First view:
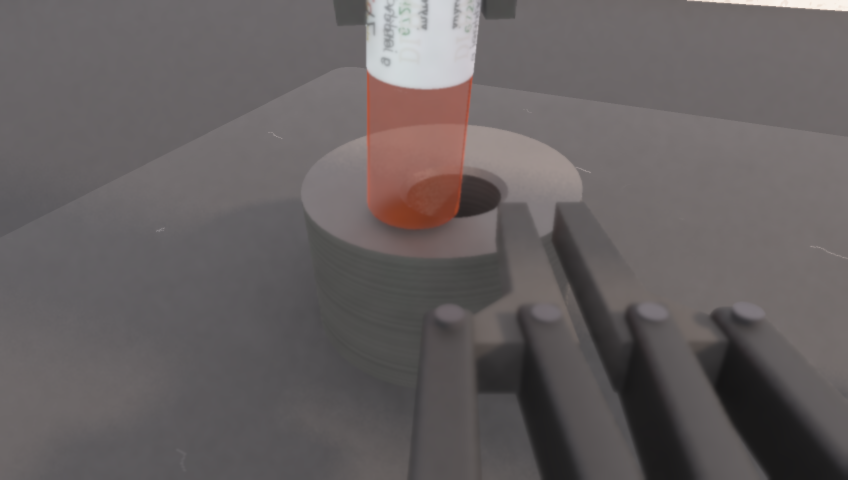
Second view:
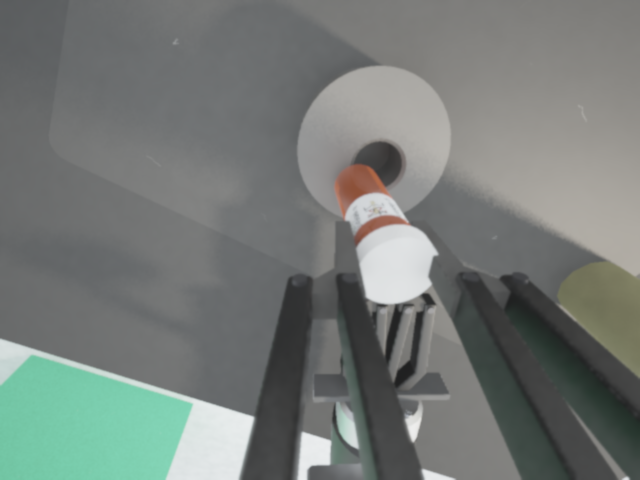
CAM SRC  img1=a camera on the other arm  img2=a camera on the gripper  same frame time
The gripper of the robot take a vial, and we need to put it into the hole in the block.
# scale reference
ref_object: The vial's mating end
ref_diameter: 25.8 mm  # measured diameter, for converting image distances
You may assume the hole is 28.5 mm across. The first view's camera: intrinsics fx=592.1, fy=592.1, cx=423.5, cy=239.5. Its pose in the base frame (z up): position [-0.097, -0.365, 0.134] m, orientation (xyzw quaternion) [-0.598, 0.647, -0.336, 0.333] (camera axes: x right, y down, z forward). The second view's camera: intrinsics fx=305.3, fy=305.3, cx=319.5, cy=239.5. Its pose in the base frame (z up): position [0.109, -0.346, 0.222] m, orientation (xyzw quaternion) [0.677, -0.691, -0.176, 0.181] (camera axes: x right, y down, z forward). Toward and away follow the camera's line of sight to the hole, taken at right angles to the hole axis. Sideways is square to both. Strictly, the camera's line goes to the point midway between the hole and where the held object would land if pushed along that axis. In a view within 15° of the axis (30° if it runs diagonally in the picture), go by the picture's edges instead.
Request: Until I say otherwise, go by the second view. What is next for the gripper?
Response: Tilt the vial's back end 2° left and 6° to the near side, pivoting on its tip. Shift the vial 15.9 mm right and 3.1 mm to the near side. Then push it straight in.
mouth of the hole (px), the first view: [453, 189]
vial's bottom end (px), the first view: [413, 205]
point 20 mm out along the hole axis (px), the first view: [453, 127]
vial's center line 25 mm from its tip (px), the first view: [417, 124]
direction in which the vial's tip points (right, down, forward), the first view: [-0.05, 0.79, 0.61]
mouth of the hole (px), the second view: [378, 167]
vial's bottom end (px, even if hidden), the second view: [356, 185]
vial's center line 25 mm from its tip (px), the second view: [365, 204]
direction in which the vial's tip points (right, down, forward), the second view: [-0.09, -0.54, 0.83]
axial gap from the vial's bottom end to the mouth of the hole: 1.4 mm
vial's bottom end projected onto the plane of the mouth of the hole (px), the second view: [355, 184]
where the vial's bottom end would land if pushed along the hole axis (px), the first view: [413, 209]
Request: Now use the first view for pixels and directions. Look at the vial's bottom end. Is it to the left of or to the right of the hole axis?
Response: left
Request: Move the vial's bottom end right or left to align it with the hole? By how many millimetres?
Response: 11.9 mm right
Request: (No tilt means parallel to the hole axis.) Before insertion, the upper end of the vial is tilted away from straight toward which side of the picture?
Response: Right
